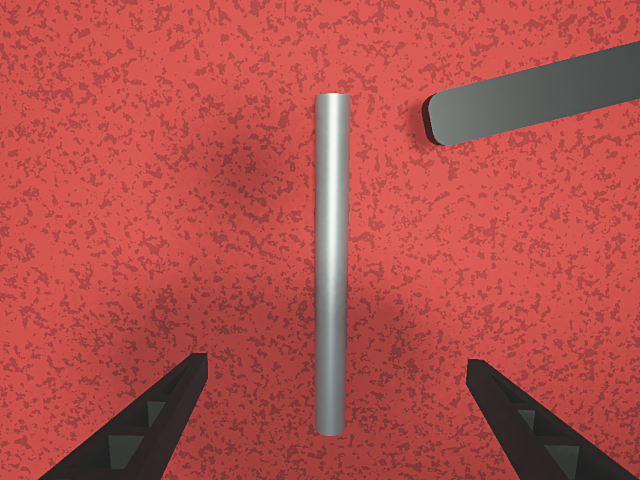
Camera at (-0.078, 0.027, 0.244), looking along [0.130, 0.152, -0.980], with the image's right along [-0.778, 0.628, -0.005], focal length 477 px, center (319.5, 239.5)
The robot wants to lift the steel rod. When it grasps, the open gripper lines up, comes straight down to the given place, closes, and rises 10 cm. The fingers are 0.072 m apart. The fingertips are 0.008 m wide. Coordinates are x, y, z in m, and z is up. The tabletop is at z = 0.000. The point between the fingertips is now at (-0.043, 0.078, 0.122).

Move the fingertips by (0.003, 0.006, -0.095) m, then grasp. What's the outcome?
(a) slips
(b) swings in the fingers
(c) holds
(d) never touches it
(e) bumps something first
d

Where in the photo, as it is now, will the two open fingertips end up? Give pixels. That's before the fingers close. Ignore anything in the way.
(257, 286) and (409, 290)
